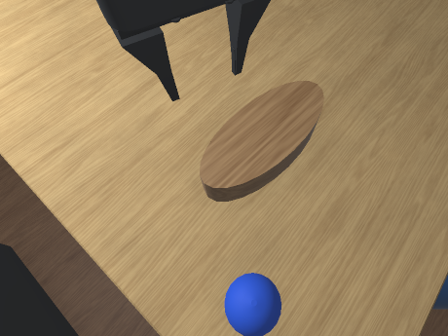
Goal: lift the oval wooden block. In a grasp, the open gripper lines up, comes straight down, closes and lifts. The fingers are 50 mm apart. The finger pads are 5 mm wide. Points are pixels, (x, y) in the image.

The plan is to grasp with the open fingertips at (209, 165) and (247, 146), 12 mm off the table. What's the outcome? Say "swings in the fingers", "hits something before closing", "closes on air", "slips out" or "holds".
hits something before closing
